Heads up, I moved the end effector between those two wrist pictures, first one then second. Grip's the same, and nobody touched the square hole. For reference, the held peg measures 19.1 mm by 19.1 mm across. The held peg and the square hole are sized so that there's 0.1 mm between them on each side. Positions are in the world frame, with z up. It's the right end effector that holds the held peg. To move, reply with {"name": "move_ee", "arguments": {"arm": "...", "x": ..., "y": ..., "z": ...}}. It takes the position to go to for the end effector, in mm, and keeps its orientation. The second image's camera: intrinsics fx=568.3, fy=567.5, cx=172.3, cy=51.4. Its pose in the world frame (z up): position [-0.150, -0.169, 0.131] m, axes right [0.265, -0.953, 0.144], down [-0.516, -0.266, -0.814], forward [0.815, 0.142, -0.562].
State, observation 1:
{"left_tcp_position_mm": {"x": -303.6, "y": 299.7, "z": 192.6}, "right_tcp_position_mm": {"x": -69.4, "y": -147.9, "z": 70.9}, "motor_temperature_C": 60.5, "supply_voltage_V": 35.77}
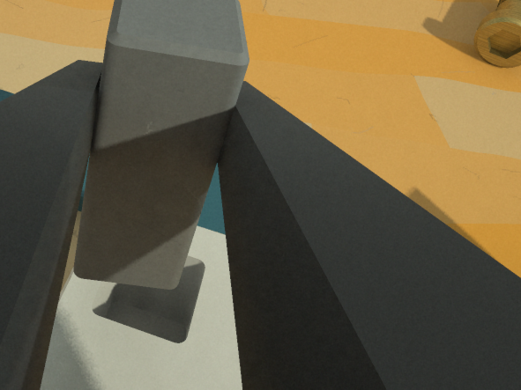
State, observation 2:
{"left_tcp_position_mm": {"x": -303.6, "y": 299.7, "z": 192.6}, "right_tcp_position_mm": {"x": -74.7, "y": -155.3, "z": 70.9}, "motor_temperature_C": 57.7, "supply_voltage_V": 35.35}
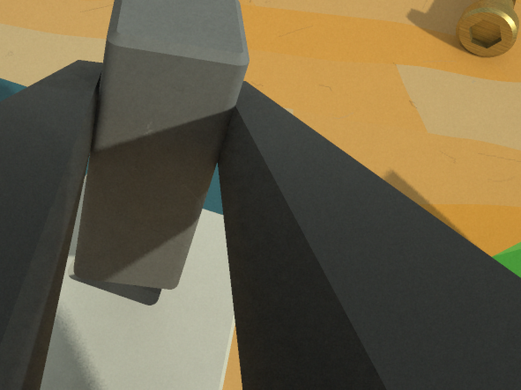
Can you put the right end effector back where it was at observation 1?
{"name": "move_ee", "arguments": {"arm": "right", "x": -69.4, "y": -147.9, "z": 70.9}}
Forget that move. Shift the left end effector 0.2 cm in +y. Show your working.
Now at {"x": -303.6, "y": 299.7, "z": 192.6}
Move by {"x": 0.0, "y": 2.0, "z": 0.0}
x: -303.6 + 0.0 = -303.6
y: 299.7 + 2.0 = 301.7
z: 192.6 + 0.0 = 192.6
Answer: {"name": "move_ee", "arguments": {"arm": "left", "x": -303.6, "y": 301.7, "z": 192.6}}
